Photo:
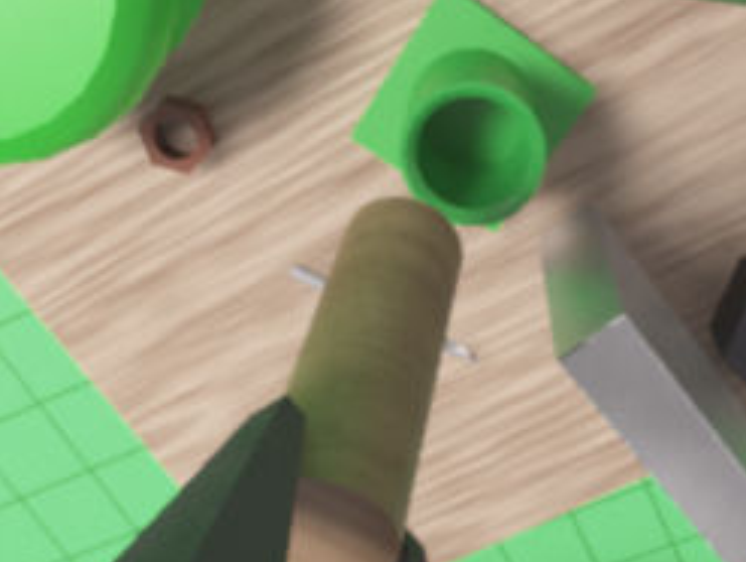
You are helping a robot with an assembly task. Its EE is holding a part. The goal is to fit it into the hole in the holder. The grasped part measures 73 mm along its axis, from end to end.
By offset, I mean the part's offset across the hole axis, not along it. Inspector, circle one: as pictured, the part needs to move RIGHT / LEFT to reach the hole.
Right
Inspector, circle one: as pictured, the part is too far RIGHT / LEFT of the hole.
Left
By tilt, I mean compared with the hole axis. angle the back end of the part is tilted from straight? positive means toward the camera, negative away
-12.1°
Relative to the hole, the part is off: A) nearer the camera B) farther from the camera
B
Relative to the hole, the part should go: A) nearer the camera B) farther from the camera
A
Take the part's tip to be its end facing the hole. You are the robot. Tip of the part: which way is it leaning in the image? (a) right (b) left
a
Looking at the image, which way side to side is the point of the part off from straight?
Right
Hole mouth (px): (472, 157)
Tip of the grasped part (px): (403, 249)
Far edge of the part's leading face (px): (401, 298)
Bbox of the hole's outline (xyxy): [414, 98, 530, 212]
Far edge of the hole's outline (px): (467, 212)
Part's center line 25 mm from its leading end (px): (380, 329)
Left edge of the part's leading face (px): (343, 241)
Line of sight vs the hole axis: 16.4 deg
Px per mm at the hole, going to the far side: 4.5
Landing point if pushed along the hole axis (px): (413, 185)
